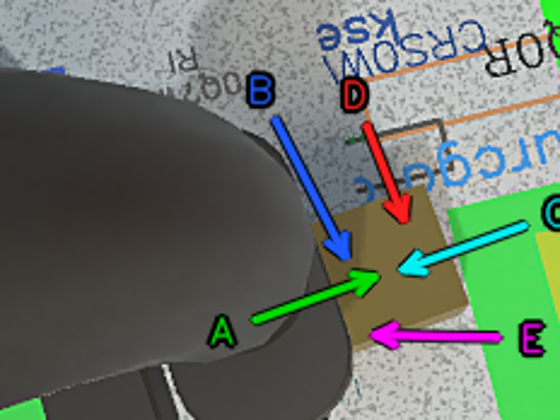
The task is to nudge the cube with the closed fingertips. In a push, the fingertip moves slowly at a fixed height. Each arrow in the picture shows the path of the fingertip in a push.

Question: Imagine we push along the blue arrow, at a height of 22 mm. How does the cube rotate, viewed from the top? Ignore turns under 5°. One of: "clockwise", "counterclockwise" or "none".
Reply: counterclockwise
